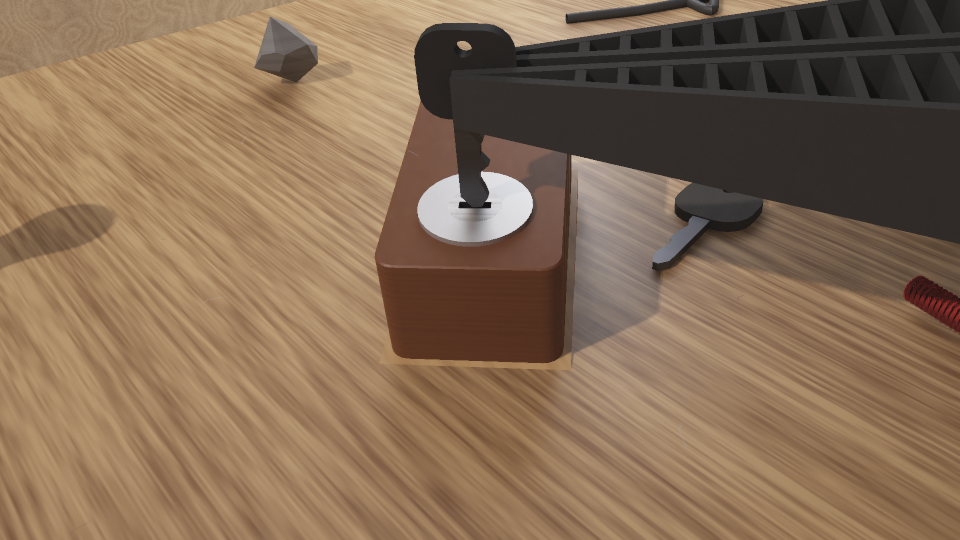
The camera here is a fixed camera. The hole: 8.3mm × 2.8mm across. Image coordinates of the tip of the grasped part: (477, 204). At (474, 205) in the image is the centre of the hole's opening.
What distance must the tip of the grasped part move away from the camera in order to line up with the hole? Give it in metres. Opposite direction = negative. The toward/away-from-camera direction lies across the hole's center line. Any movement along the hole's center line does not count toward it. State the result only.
-0.0002
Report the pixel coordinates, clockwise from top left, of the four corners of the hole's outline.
(459, 201), (491, 201), (490, 208), (458, 208)
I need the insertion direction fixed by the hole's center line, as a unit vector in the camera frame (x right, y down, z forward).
[0.07, 0.75, 0.66]
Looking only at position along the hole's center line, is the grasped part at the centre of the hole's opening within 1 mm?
yes
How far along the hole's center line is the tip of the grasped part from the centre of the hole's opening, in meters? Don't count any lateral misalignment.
0.0001 m
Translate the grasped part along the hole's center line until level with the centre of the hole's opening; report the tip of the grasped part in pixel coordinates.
(477, 204)
